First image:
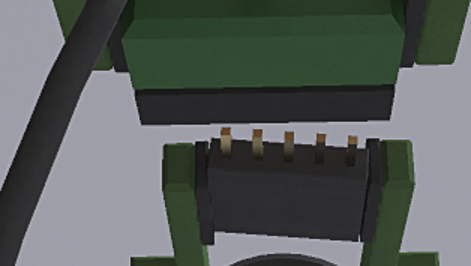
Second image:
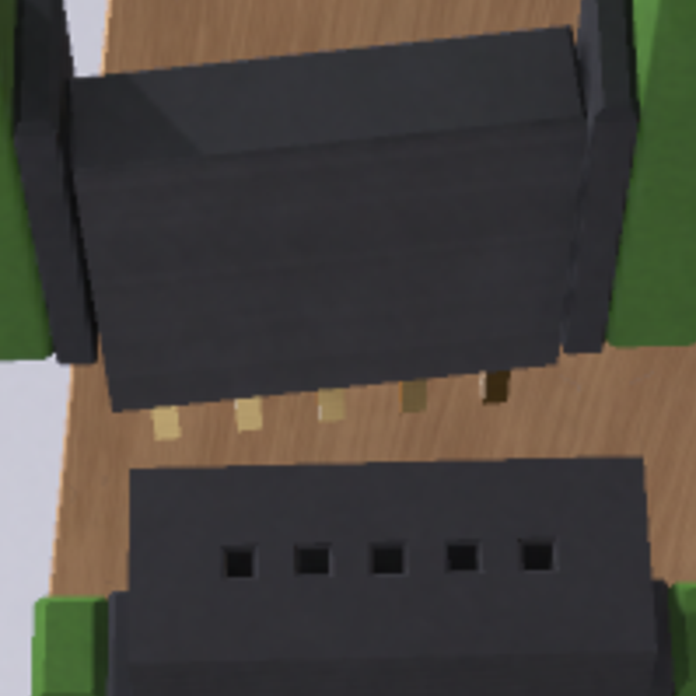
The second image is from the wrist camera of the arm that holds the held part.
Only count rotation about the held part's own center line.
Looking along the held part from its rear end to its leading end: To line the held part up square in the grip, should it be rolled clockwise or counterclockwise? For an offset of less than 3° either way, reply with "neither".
Clockwise
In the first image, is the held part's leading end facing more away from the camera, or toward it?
Toward
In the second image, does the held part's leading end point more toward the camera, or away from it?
Away
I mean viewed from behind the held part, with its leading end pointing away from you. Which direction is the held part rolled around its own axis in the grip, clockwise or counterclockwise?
Counterclockwise
